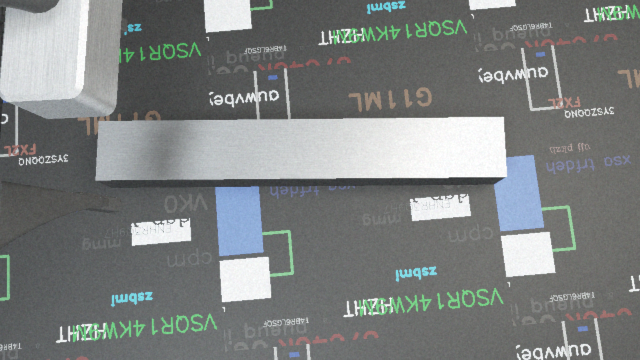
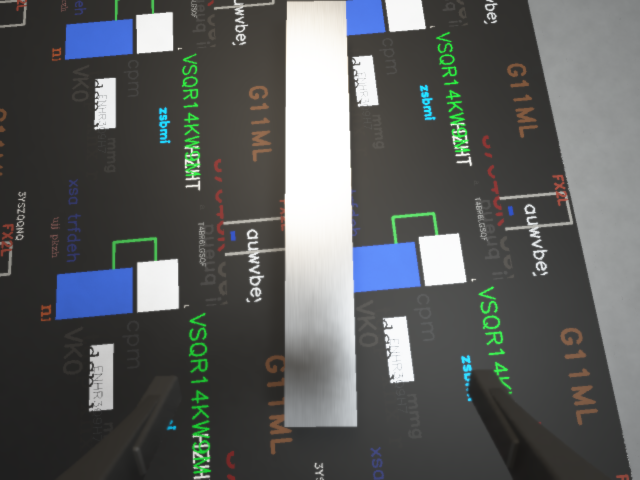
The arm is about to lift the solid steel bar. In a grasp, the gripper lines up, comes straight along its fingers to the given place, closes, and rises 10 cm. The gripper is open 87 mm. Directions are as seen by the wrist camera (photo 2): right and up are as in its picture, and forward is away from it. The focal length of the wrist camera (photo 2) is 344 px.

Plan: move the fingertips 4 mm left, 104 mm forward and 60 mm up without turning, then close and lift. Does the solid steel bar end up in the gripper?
No

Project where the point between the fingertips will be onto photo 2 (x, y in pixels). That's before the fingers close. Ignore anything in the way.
(315, 212)

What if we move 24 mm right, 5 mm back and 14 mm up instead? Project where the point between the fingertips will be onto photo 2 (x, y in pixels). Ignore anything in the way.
(409, 342)

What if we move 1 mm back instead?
(324, 386)

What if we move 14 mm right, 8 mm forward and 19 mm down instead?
(366, 432)

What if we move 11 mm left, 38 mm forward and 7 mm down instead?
(297, 362)
